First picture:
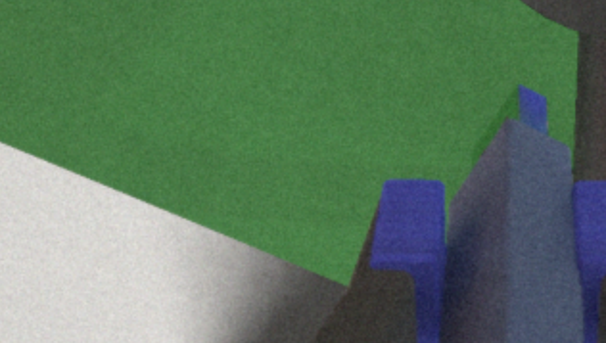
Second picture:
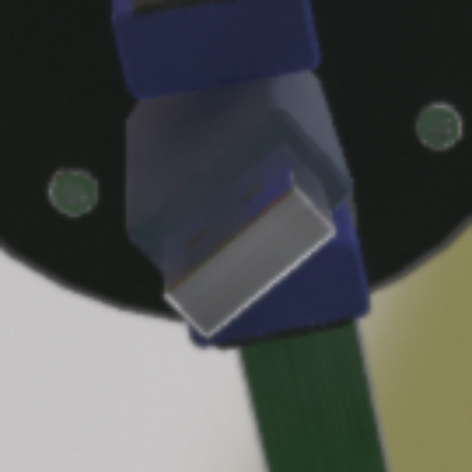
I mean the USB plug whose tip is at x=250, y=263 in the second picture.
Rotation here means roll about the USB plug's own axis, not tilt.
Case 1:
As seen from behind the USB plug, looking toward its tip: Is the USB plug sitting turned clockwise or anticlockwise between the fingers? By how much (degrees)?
clockwise, 29.7°

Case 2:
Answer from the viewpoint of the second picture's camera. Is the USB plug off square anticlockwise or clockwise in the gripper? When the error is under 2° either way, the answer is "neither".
anticlockwise

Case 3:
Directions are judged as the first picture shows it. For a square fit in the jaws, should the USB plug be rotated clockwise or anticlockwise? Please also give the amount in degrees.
anticlockwise, 29.7°
